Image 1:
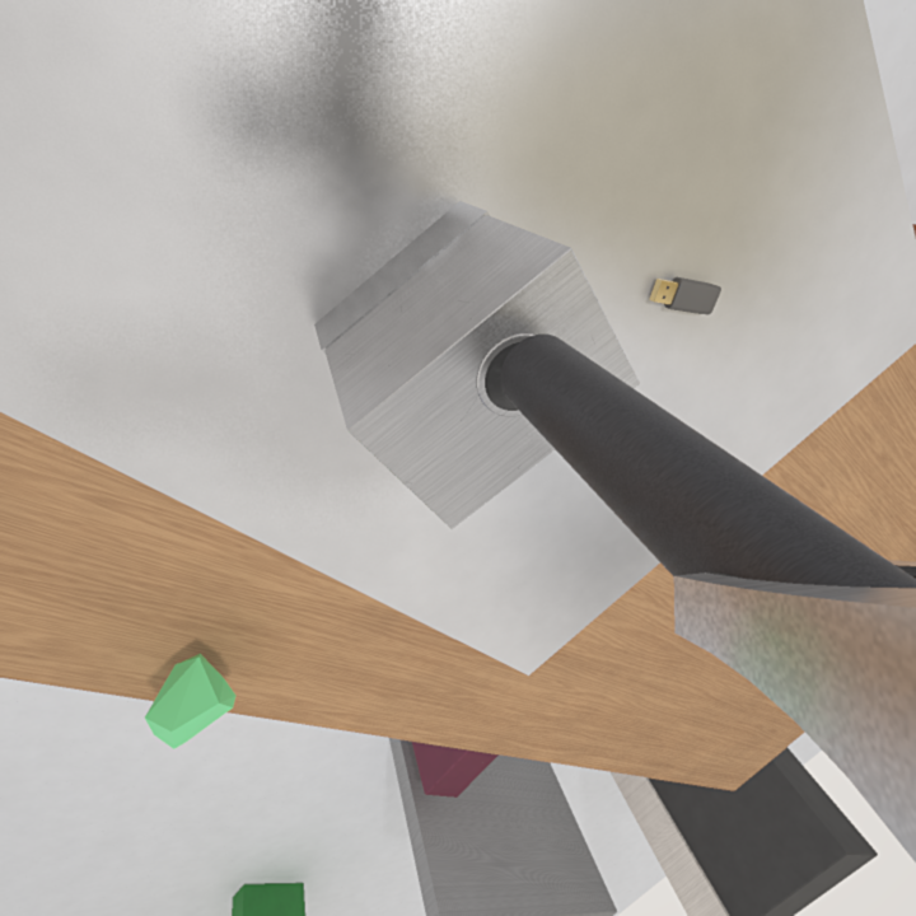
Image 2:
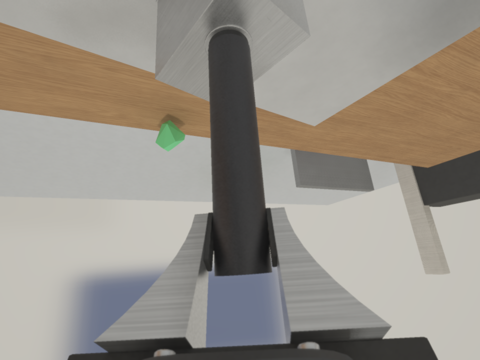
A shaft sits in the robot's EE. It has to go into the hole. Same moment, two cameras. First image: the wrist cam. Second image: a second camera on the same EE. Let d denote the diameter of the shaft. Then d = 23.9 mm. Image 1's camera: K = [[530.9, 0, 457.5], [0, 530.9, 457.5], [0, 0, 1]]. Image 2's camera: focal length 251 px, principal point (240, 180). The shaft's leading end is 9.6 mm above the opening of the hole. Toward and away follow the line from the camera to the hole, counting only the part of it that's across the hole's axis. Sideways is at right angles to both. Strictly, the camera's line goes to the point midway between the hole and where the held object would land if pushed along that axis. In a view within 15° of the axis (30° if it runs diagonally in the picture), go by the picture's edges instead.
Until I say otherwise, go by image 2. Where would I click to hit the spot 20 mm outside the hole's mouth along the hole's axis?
(230, 74)
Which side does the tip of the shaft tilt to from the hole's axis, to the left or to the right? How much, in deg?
Right, 1 deg
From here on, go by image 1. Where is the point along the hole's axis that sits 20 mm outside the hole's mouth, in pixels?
(546, 403)
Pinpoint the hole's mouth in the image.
(519, 377)
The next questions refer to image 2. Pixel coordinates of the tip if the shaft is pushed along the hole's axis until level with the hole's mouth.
(228, 39)
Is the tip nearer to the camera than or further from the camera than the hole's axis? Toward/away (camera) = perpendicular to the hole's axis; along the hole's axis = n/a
Nearer
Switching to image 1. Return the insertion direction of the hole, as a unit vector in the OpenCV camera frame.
[-0.30, -0.50, 0.81]
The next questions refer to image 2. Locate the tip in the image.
(229, 52)
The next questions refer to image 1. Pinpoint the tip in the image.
(536, 372)
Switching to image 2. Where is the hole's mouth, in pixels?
(228, 47)
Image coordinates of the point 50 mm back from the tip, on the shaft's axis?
(234, 129)
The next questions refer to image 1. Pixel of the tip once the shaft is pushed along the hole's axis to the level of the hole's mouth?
(524, 360)
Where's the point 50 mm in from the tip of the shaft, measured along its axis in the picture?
(627, 450)
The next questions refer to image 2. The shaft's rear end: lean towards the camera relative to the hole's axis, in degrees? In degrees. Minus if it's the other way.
1
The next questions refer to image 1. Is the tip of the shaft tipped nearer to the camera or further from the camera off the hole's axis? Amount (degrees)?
Further, 1 deg
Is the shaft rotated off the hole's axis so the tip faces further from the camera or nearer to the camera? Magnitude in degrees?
Further, 1 deg
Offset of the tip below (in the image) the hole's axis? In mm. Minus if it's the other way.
-4.9
